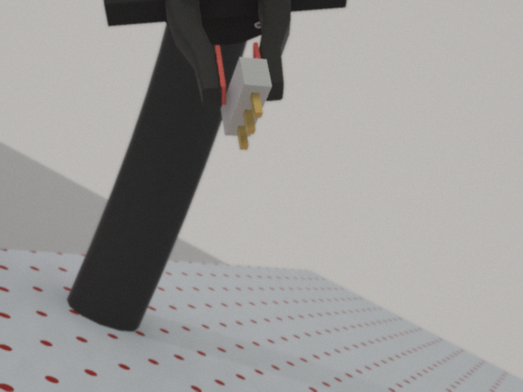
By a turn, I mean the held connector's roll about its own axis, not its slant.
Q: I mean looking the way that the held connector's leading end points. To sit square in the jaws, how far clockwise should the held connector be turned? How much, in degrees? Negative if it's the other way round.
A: 15

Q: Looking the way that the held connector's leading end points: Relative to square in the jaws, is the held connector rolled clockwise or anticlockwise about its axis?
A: Anticlockwise

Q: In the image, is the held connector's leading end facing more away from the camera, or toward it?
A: Toward

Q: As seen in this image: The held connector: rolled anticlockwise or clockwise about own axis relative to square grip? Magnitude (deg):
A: 15° clockwise

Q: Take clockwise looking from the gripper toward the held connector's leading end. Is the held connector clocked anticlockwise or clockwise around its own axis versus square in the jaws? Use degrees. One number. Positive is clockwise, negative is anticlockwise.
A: -15
